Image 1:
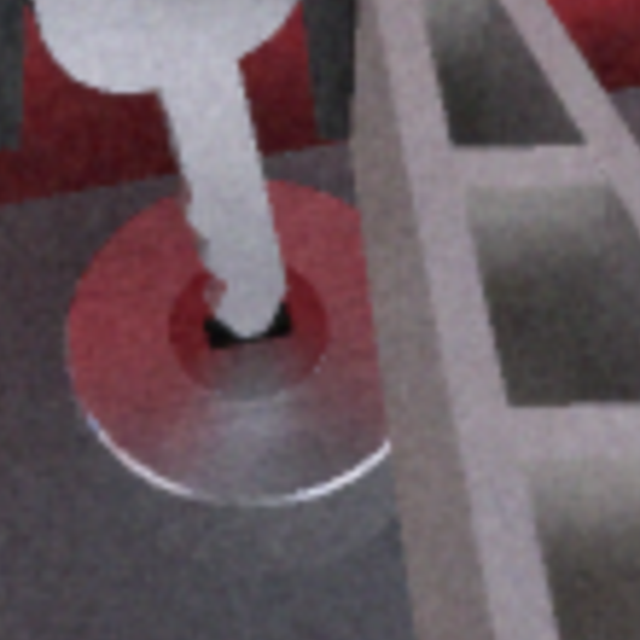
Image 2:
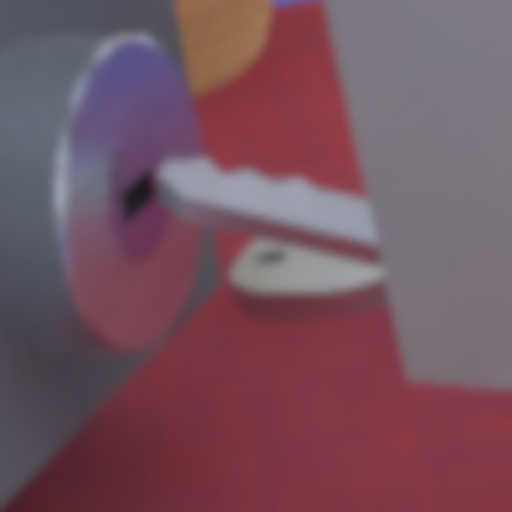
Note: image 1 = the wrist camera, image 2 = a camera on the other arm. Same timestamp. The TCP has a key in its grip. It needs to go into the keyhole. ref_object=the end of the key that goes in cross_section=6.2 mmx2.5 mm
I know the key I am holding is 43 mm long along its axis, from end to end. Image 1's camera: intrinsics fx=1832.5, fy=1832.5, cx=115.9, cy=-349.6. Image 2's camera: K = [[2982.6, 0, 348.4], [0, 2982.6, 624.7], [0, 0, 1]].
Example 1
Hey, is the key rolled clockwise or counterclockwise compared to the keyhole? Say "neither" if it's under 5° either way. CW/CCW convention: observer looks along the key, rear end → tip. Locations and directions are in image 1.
Counterclockwise
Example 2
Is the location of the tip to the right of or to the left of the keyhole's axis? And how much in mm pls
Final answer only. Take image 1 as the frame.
0.1 mm right
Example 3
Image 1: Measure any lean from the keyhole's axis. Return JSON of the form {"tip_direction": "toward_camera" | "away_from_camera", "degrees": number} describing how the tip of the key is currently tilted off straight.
{"tip_direction": "toward_camera", "degrees": 14.4}
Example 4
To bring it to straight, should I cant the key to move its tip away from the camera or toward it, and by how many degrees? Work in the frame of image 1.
Tip away from the camera, 14.4°
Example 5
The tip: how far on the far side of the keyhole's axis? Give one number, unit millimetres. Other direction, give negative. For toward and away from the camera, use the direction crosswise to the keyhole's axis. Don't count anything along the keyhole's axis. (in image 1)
-1.5
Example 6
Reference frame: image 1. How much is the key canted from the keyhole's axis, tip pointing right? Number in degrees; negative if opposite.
6.7
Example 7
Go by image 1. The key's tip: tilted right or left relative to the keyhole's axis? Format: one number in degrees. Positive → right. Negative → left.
6.7
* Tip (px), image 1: (249, 323)
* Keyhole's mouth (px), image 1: (248, 326)
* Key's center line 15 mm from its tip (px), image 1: (211, 159)
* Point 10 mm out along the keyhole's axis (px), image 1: (241, 245)
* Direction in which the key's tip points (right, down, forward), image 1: [0.21, 0.91, 0.36]
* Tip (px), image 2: (162, 179)
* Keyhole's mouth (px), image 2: (138, 195)
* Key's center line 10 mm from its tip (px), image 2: (269, 206)
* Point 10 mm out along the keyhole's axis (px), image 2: (239, 197)
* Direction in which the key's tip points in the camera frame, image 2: [-0.95, -0.26, 0.19]
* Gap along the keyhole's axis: 2.6 mm
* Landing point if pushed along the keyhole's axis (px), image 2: (135, 179)
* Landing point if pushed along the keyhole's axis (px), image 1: (251, 344)
